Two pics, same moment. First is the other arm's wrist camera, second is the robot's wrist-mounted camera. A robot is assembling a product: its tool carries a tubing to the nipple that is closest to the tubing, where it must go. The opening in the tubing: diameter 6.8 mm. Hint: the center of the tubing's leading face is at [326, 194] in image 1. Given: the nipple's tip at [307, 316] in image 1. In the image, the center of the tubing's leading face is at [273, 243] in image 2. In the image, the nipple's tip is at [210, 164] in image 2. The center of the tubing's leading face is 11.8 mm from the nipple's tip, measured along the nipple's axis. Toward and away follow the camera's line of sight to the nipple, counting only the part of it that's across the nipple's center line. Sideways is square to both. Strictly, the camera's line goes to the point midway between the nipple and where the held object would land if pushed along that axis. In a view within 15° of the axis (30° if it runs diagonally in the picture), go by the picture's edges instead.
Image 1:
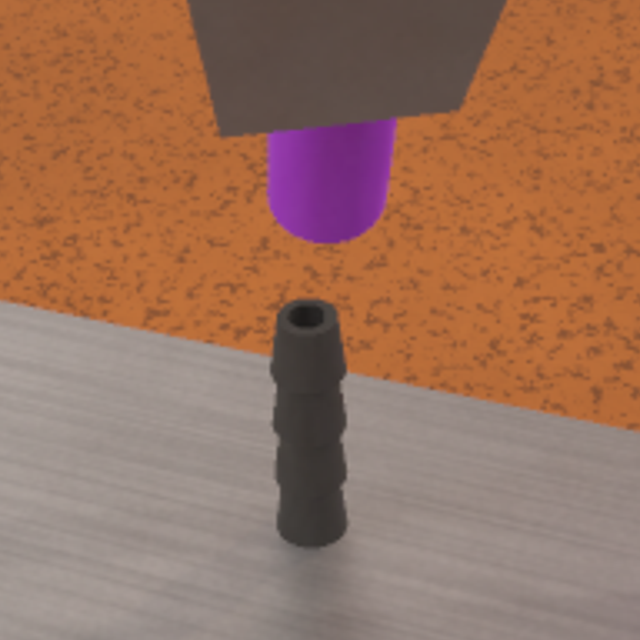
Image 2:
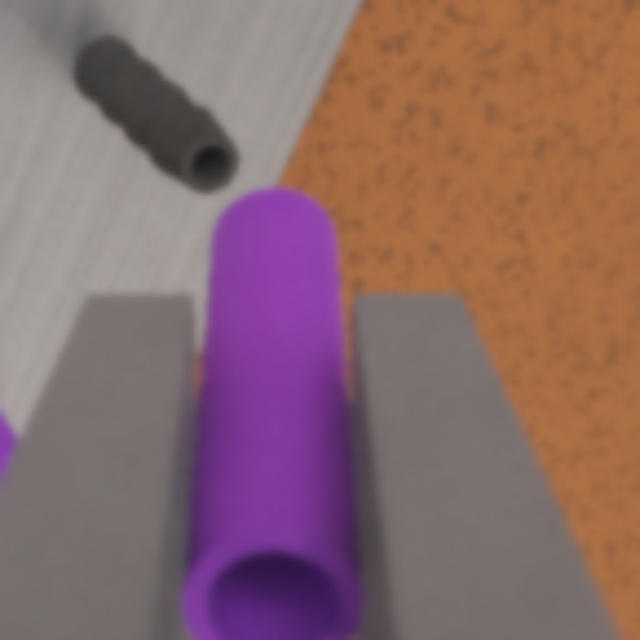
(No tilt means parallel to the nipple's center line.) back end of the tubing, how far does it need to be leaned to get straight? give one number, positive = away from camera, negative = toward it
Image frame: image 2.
+18°

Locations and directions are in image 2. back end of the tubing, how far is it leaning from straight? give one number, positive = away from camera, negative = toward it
-18°

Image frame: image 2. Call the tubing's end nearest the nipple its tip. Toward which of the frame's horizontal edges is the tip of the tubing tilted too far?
Toward the top edge

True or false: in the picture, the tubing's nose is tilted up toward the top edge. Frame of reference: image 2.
True

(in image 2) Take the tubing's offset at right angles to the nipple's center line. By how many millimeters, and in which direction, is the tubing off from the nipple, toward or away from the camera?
1.2 mm away from the camera

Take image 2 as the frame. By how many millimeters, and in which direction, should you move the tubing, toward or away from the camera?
1.2 mm toward the camera

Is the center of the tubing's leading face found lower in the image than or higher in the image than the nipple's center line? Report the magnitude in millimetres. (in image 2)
1.2 mm lower
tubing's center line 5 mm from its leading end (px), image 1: [329, 159]
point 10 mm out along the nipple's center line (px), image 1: [304, 214]
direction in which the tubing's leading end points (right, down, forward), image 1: [0.09, 0.40, 0.91]
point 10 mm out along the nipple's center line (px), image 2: [264, 212]
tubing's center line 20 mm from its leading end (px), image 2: [273, 380]
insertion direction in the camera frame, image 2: [-0.42, -0.43, 0.80]
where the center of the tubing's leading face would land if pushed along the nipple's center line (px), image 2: [210, 184]
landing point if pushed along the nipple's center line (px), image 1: [328, 314]

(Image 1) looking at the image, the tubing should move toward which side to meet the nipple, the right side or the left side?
the left side

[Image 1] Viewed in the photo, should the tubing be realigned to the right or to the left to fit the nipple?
Left

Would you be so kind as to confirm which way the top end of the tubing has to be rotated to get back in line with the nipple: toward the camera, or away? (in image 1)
Away

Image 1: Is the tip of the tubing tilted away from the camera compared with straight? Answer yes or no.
yes
